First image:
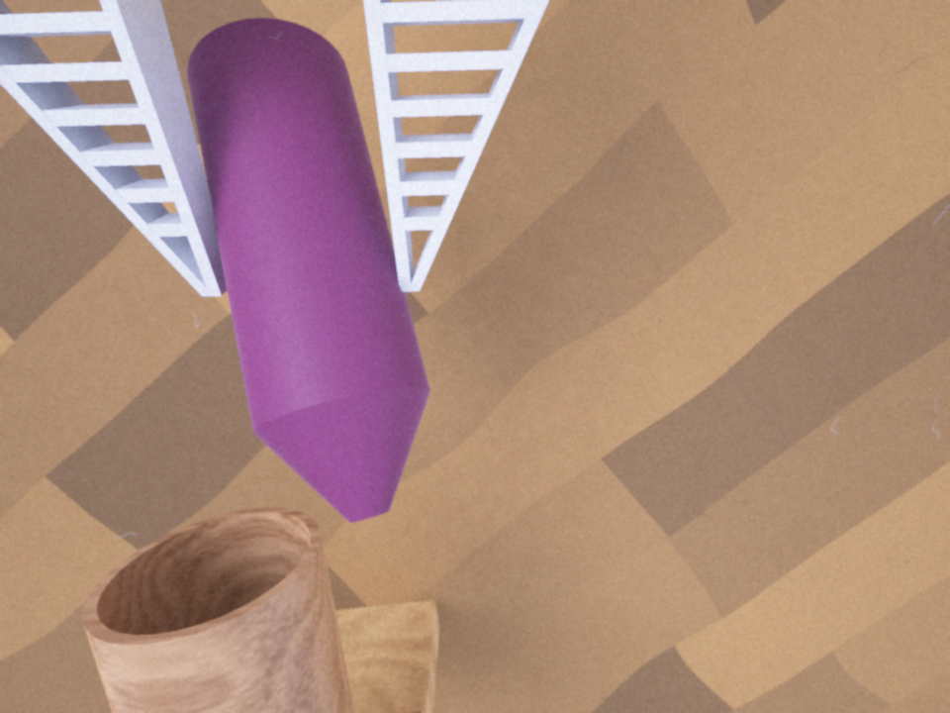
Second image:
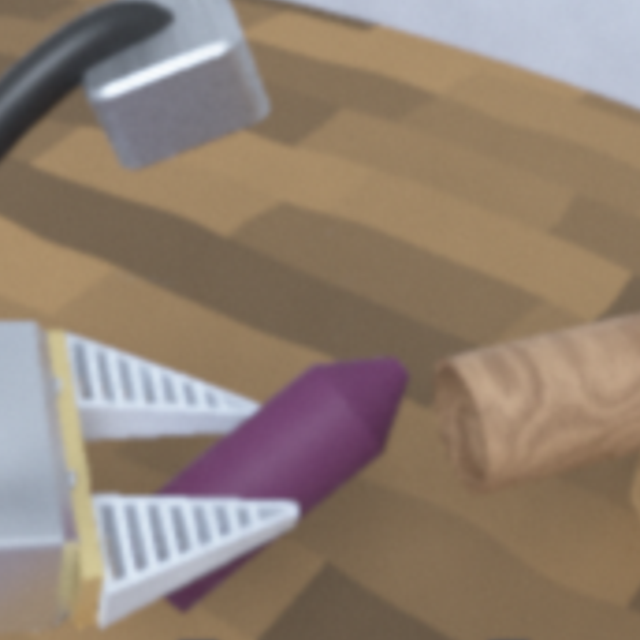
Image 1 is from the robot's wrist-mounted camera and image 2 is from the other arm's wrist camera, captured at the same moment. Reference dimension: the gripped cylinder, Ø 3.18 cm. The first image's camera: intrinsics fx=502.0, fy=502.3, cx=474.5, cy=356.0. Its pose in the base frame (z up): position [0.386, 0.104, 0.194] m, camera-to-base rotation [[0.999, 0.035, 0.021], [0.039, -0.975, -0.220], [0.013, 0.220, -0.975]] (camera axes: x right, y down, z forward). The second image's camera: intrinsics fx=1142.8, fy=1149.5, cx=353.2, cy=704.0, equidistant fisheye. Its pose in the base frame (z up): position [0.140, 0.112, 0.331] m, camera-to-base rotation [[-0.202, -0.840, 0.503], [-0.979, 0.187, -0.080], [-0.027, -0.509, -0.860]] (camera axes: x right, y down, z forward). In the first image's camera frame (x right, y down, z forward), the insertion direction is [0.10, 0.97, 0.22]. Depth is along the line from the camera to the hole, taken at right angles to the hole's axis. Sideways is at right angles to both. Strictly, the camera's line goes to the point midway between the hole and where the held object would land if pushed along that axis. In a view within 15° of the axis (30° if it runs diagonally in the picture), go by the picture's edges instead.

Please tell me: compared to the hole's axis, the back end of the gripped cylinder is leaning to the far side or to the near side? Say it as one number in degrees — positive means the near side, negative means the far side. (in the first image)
-25
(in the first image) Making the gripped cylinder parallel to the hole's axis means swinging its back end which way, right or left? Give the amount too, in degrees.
1 degree left
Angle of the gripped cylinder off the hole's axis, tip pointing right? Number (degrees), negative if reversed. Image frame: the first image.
-1
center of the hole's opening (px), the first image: (212, 562)
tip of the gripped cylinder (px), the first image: (369, 516)
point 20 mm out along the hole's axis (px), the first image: (186, 457)
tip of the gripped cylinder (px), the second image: (402, 366)
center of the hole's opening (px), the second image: (460, 427)
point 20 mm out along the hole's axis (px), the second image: (389, 446)
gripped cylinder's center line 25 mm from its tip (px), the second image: (331, 421)
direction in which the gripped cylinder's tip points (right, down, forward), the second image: [0.78, -0.61, -0.12]
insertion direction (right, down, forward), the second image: [0.94, -0.30, 0.15]
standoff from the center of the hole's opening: 5.1 mm
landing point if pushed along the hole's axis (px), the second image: (419, 362)
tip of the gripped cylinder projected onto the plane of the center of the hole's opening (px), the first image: (374, 542)
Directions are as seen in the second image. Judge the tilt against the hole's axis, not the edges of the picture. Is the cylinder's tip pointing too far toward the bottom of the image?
No
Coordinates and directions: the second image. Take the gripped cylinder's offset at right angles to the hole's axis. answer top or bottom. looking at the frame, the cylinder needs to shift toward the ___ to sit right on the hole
bottom
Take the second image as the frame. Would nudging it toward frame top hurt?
Yes
